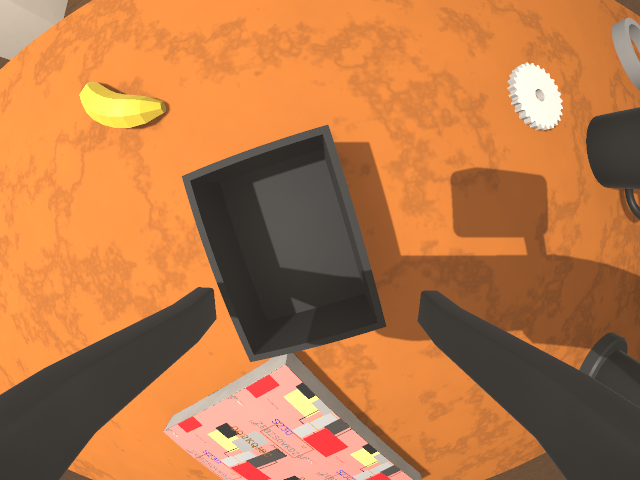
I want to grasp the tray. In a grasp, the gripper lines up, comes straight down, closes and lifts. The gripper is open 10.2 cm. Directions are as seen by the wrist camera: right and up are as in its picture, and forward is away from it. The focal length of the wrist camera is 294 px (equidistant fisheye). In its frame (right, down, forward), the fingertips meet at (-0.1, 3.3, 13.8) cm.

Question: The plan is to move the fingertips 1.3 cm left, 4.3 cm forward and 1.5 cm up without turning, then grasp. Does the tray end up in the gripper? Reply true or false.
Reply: true

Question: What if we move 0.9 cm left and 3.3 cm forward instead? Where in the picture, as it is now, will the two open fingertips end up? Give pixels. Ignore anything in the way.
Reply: (219, 292) and (387, 295)

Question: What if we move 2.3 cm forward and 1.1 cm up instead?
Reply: (227, 278) and (406, 280)

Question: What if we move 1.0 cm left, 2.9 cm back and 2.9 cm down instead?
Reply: (177, 380) and (412, 388)

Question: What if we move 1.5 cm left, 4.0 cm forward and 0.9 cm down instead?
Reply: (215, 303) and (375, 307)
